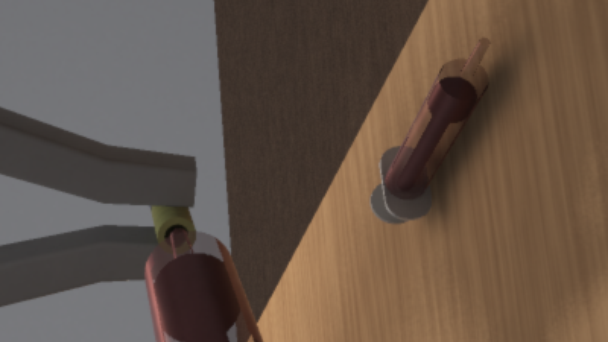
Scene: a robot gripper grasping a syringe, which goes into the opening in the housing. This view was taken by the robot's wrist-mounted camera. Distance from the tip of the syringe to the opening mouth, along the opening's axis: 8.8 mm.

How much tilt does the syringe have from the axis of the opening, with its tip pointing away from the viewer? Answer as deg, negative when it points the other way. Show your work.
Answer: If it were straight, the syringe would be seen about 22° from end-on
It's seen about 22° from end-on
Its back end leans 22 - 22 = 0°
Answer: 0

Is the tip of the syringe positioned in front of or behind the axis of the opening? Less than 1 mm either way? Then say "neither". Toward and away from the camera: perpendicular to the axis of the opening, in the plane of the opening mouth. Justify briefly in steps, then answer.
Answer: Tip at (178, 236), opening at (176, 236)
Gap along the axis ≈ 8.8 mm
Pushed straight in, it lands at (174, 220)
Its miss has a component of 15.3 px toward the viewer
Scale that way ≈ 4.46 px/mm
Offset = 15.3 / 4.46 = 3.4 mm
Answer: In front
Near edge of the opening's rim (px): (173, 224)
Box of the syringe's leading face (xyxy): [170, 228, 187, 244]
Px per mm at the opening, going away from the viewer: 4.4
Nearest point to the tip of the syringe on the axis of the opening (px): (181, 252)
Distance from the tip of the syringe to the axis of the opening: 3.4 mm
